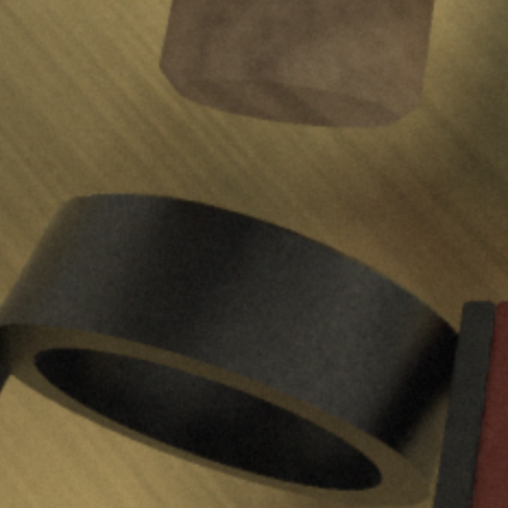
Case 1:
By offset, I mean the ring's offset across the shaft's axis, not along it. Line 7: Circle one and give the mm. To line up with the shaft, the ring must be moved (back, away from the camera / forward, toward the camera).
Forward, toward the camera, 2.5 mm
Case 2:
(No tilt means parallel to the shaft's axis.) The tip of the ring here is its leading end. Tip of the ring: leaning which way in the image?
Right
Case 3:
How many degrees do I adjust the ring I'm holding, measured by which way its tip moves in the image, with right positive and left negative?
-14°
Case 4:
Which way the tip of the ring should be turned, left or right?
It should be turned to the left.
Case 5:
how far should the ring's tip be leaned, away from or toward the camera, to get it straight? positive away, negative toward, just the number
-15°
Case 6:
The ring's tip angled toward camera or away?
away
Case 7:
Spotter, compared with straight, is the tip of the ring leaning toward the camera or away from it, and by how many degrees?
Away from the camera, 15°
